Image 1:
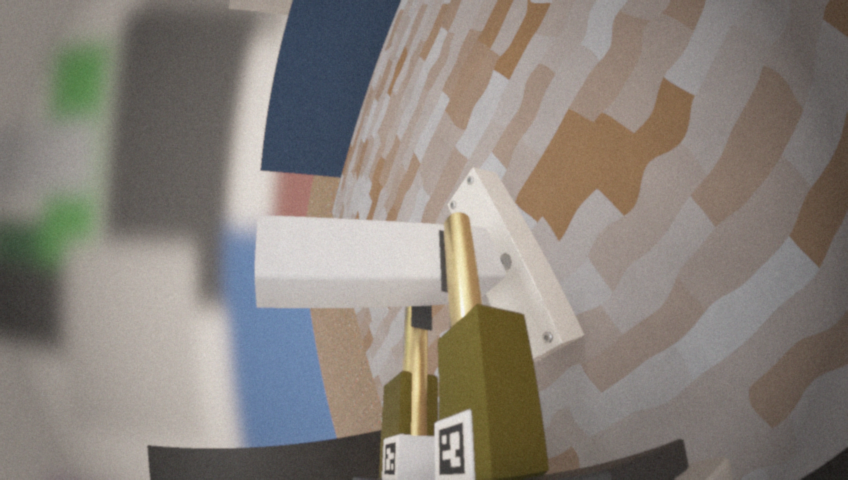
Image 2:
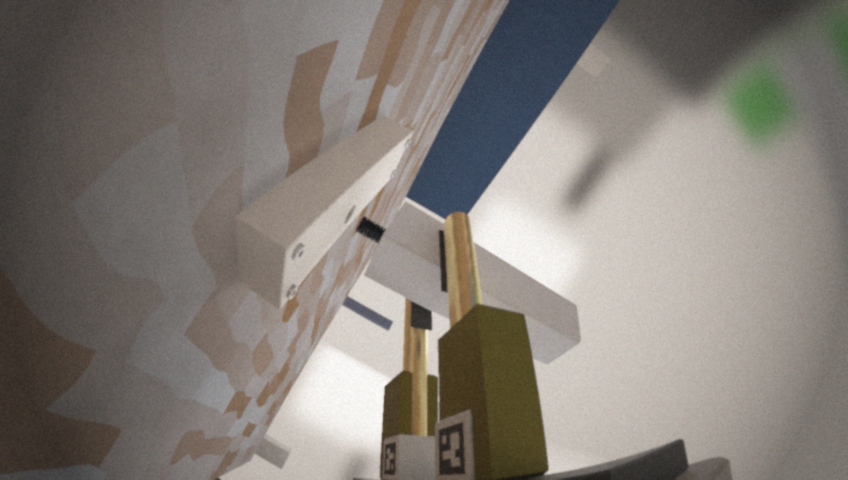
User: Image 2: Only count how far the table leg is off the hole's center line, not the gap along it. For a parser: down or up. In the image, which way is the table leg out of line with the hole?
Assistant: down
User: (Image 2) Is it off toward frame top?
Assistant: No
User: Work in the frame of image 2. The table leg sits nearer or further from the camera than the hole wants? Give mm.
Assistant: Nearer, 1.3 mm.
